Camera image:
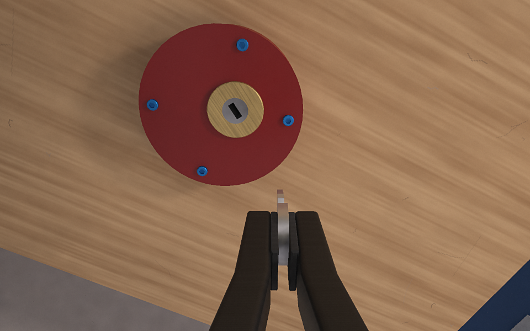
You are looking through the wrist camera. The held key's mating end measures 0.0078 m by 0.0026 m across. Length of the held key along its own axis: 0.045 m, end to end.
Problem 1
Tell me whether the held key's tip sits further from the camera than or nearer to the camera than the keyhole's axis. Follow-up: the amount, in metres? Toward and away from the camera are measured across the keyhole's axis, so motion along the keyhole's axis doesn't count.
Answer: further, 0.0247 m
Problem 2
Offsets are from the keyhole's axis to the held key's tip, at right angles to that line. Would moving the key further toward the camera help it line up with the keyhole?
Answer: Yes
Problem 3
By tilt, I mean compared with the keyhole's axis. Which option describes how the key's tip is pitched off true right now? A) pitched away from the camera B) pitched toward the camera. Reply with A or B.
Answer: A
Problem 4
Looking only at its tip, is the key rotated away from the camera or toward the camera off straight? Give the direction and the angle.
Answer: Away from the camera, 2°
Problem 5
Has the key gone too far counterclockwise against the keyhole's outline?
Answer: No
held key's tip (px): x=279, y=191
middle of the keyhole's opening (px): x=235, y=111
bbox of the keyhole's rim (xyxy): [227, 102, 242, 119]
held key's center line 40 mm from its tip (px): x=282, y=242
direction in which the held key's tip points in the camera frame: [0.02, -0.36, 0.93]
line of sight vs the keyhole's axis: 15°
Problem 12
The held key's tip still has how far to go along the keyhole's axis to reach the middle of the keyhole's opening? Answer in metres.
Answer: Can't tell exactly when looking along the axis: probably 0.0350 to 0.0540 m. A side view would help.
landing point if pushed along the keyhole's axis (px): x=277, y=159
